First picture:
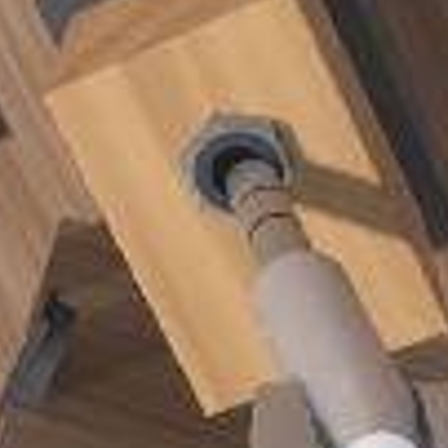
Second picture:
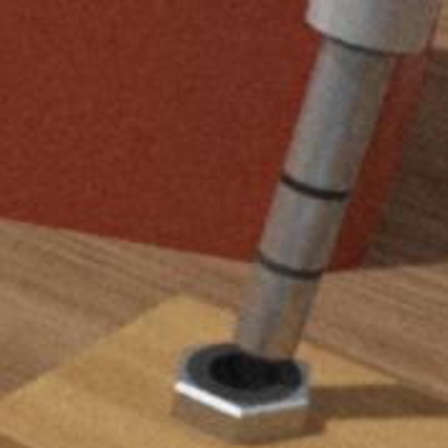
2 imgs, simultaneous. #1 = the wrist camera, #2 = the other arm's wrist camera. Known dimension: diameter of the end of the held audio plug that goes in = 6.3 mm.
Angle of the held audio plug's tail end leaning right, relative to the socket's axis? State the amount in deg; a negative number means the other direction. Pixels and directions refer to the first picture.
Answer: +10
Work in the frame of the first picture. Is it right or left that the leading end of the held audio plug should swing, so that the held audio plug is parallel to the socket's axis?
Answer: right
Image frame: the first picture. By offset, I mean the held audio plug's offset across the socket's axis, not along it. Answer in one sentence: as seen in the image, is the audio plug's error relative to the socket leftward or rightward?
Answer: Its error is rightward.
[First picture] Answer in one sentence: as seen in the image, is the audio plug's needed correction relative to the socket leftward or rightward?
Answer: Its needed correction is leftward.
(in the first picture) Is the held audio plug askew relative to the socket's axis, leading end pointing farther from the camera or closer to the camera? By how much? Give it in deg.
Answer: closer, 1°
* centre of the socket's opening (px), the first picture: (238, 172)
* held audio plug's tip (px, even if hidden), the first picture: (250, 180)
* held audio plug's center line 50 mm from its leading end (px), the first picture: (348, 397)
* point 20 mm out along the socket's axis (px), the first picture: (237, 240)
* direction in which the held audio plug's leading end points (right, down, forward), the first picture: [0.00, -0.33, 0.95]
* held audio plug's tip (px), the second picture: (261, 352)
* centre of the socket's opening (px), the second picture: (244, 372)
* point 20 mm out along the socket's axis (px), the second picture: (274, 173)
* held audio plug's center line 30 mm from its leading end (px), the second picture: (365, 32)
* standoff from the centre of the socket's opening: 0.20 cm
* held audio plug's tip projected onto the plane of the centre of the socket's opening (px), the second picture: (258, 370)
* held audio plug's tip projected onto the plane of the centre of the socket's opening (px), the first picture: (250, 174)
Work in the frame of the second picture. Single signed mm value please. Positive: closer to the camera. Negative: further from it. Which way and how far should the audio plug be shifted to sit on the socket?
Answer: 0.7
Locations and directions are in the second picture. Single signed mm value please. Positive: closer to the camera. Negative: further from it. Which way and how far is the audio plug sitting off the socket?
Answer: -0.7
